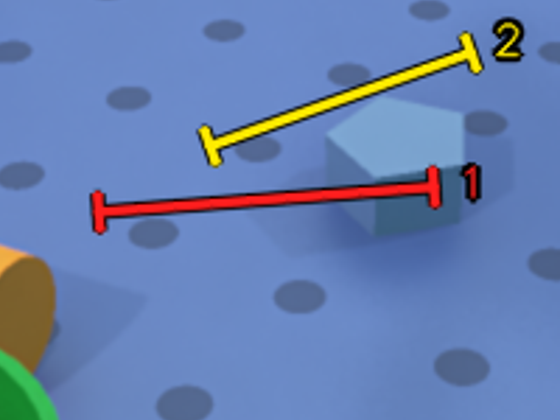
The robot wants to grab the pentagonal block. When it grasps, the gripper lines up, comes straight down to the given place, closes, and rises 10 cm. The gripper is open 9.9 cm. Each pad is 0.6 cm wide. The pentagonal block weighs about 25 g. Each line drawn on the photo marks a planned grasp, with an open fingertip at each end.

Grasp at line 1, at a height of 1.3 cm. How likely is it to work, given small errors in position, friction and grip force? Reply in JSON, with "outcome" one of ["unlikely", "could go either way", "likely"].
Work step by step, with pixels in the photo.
Open fingertips: [98, 212] and [433, 187]
Way in: a finger hits the pentagonal block at [434, 160].
Answer: {"outcome": "unlikely"}
